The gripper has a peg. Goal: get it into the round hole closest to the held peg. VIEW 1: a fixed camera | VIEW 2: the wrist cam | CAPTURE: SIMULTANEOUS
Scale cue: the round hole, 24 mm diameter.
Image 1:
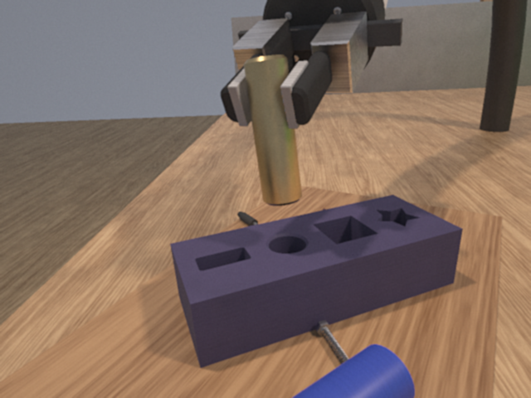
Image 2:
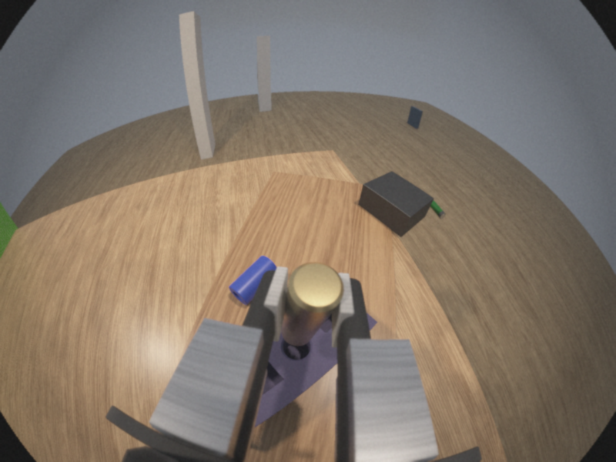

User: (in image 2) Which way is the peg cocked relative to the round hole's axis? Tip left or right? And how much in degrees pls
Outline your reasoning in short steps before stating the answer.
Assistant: Tip at (297, 330)
50 mm back along its center line: (306, 308)
If it were straight, that would be at (296, 302)
The difference has a component of 10.3 px right
At about 1.88 px/mm, that's 10.3 / 1.88 = 5.5 mm
Its back end leans asin(5.5 / 50) = 6° that way, so its tip points left
So: left, 6°
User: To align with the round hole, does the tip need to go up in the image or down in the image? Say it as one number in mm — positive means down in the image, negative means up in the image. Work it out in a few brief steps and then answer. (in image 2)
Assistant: Tip at (297, 330), round hole at (296, 346)
Gap along the axis ≈ 30.9 mm
Pushed straight in, it lands at (297, 341)
Its miss has a component of 4.8 px up in the image
Scale that way ≈ 1.09 px/mm
Offset = 4.8 / 1.09 = 4.4 mm
So: 4.4
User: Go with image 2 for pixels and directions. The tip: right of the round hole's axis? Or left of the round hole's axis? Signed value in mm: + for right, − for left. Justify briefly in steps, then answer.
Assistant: Tip at (297, 330), round hole at (296, 346)
Gap along the axis ≈ 30.9 mm
Pushed straight in, it lands at (297, 341)
Its miss has a component of 0.5 px right
Scale that way ≈ 1.18 px/mm
Offset = 0.5 / 1.18 = 0.4 mm
So: 0.4
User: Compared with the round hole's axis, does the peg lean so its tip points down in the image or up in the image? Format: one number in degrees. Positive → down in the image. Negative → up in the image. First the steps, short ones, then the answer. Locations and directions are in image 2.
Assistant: Tip at (297, 330)
50 mm back along its center line: (306, 308)
If it were straight, that would be at (296, 302)
The difference has a component of 5.4 px down in the image
At about 1.68 px/mm, that's 5.4 / 1.68 = 3.2 mm
Its back end leans asin(3.2 / 50) = 4° that way, so its tip points up in the image
So: -4
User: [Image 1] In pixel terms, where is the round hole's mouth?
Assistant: (287, 242)
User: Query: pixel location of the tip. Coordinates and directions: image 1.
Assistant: (282, 200)
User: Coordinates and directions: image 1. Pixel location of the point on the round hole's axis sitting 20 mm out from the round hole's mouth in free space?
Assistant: (286, 214)
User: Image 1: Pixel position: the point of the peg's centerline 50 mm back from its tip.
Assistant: (272, 115)
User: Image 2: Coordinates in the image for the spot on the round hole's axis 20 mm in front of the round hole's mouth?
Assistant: (296, 340)
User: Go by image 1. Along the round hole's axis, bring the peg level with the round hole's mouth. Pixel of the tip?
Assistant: (284, 246)
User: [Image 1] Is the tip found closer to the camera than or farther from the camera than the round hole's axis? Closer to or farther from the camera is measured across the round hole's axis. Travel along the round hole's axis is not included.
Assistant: closer
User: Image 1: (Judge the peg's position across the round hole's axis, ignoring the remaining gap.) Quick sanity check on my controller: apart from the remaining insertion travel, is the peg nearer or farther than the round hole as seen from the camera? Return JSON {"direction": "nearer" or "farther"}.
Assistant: {"direction": "nearer"}
